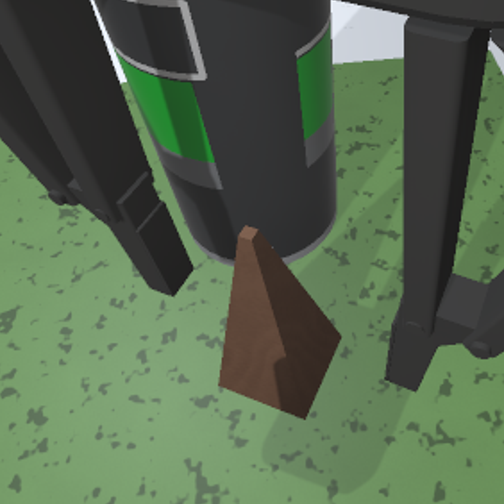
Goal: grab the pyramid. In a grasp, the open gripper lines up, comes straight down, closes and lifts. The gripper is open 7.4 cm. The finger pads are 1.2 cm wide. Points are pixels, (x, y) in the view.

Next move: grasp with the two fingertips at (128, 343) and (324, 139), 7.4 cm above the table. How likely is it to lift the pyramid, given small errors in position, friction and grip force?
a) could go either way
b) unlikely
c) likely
a
